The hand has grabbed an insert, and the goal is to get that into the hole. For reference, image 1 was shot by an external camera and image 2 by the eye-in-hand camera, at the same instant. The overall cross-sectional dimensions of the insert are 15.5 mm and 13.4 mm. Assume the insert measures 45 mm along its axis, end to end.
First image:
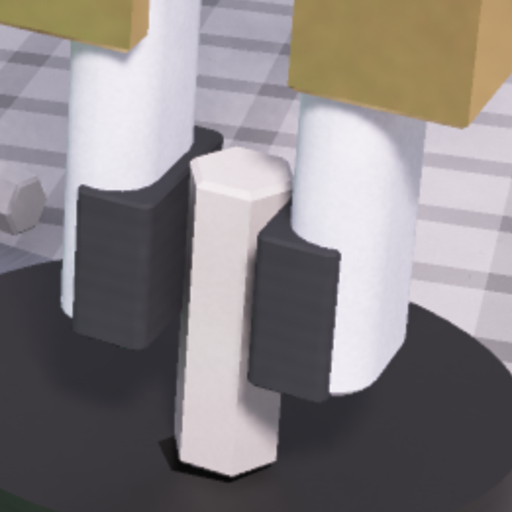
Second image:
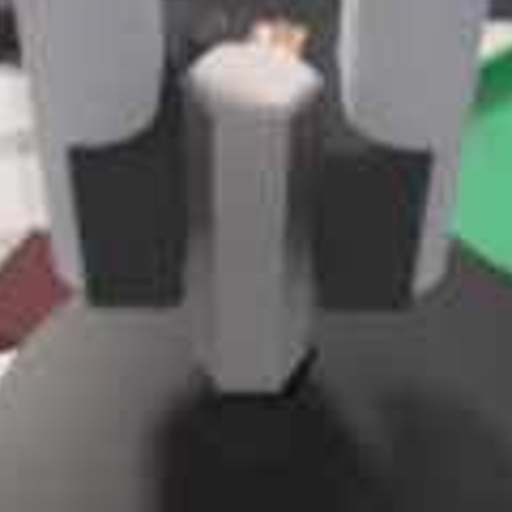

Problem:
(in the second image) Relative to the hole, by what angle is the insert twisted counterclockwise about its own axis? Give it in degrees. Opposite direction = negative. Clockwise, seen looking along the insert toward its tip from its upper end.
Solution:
-7.2

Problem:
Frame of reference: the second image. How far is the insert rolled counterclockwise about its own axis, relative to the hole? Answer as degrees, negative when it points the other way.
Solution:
-7.2

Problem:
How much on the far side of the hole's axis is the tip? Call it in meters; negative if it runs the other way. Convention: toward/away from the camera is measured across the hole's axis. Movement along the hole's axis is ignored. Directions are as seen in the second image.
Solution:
-0.0006

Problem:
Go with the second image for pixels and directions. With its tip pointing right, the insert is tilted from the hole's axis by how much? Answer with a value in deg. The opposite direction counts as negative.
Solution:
+1.5

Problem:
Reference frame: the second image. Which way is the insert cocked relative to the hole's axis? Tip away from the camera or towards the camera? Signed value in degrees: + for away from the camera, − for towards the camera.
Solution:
-4.6
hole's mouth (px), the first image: x=214, y=454
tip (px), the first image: x=224, y=450
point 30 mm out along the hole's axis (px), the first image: x=228, y=262
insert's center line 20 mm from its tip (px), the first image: x=232, y=328
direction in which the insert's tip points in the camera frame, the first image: [0.01, 0.92, 0.40]
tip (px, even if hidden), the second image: x=248, y=355
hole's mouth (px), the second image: x=257, y=355
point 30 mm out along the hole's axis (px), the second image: x=266, y=197
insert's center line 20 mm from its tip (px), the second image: x=249, y=245
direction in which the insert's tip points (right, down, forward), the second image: [-0.01, 0.56, 0.83]
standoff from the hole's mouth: 0.0007 m
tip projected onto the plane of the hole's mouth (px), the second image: x=248, y=358
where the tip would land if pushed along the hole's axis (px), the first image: x=223, y=454
